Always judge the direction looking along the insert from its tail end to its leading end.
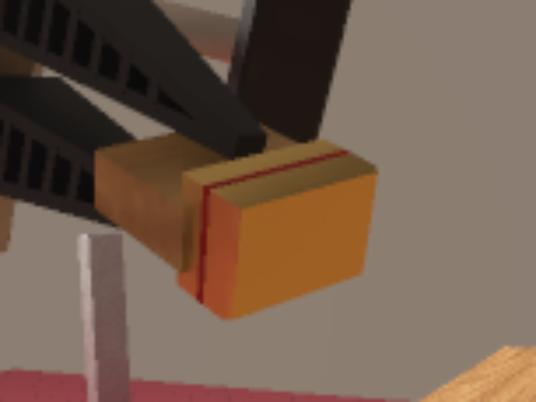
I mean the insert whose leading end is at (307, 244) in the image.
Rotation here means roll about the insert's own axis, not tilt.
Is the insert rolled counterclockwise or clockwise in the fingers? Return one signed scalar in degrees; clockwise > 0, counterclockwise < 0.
11

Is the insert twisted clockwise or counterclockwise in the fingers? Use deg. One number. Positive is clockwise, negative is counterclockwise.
11
